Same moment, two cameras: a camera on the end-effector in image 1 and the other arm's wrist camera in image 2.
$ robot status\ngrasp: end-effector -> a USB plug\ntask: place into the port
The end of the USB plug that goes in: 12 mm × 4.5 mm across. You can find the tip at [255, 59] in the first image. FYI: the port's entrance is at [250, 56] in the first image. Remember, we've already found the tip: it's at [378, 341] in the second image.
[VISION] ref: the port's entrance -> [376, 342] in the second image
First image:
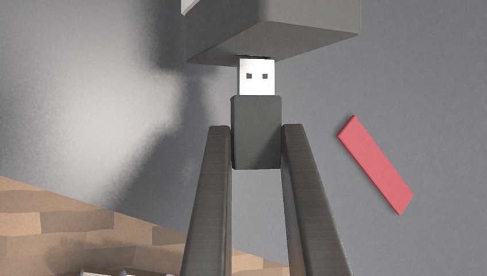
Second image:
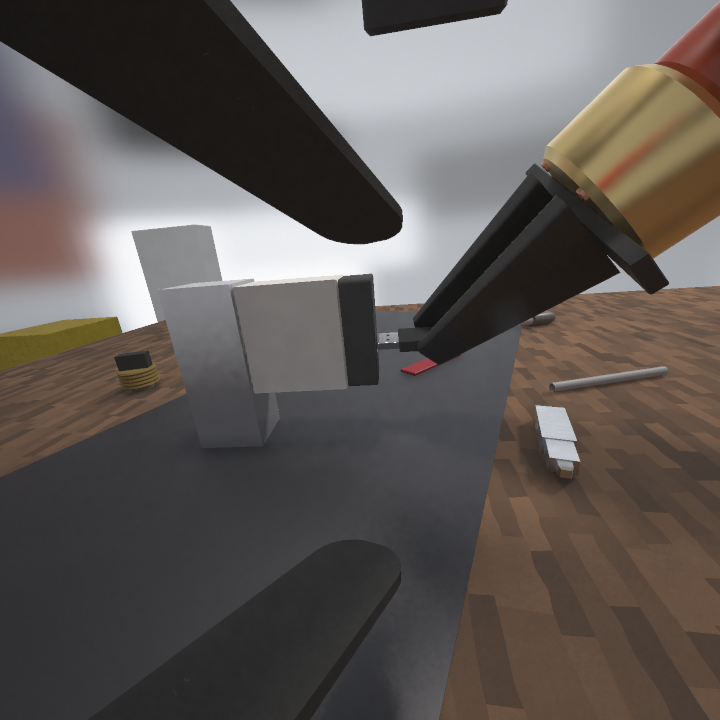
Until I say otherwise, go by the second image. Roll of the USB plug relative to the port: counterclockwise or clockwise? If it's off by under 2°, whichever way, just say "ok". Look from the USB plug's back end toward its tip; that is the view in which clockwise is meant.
Counterclockwise
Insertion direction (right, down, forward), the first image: [0.00, -1.00, -0.02]
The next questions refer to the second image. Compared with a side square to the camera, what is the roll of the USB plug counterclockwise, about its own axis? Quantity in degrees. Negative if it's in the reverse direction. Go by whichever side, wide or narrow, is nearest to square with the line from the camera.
30
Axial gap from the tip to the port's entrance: 0.9 mm
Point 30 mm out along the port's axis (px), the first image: [251, 147]
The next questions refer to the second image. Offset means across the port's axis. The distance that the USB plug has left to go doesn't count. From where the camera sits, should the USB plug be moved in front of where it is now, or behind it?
in front
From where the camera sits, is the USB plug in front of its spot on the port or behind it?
behind
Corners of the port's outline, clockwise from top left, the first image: [230, 56], [236, 53], [271, 57], [263, 59]
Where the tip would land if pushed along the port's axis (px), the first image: [255, 57]
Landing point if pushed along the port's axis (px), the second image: [376, 341]
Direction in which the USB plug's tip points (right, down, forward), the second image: [-0.99, 0.05, 0.09]
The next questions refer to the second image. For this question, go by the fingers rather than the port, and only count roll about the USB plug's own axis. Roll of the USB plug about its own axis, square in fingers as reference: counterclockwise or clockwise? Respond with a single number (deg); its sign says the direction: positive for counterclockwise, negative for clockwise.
-12
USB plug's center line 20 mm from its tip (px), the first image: [255, 120]
